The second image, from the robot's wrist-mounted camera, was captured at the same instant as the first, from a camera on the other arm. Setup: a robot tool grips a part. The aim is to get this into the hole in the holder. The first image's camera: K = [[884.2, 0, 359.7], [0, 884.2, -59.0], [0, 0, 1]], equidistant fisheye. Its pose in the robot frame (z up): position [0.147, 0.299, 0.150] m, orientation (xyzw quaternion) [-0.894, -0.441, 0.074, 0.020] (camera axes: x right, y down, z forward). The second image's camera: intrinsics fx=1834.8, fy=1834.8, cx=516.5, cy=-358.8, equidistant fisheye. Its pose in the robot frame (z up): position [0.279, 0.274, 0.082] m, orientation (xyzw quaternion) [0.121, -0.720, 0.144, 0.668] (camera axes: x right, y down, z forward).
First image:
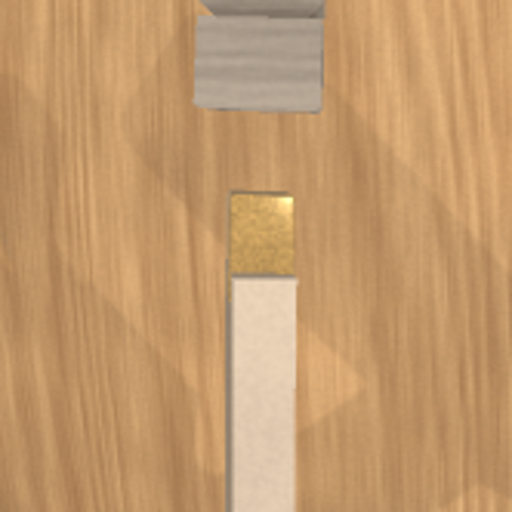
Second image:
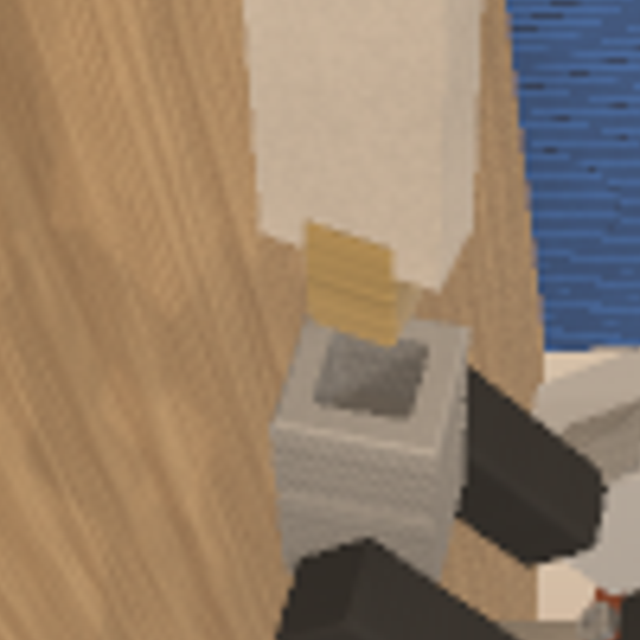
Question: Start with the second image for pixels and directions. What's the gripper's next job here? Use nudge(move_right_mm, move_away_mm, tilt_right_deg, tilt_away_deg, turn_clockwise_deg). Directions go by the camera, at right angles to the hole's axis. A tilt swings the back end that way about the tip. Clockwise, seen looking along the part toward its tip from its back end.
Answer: nudge(0.1, 0.1, 0, 0, -10)
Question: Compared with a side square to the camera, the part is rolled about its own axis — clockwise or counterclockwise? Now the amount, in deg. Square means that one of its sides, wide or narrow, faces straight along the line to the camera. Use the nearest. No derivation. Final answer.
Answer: clockwise, 24 degrees
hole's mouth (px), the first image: [261, 110]
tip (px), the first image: [260, 192]
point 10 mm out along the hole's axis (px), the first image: [259, 206]
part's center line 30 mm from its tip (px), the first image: [257, 462]
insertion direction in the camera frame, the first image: [0.02, -0.98, 0.21]
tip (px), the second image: [368, 303]
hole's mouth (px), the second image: [371, 373]
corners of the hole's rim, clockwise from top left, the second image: [334, 326], [431, 343], [410, 421], [310, 402]
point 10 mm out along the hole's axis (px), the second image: [369, 290]
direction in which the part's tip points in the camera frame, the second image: [-0.04, 0.86, 0.51]
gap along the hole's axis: 8.6 mm
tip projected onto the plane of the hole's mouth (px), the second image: [370, 373]
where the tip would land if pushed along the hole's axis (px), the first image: [262, 110]
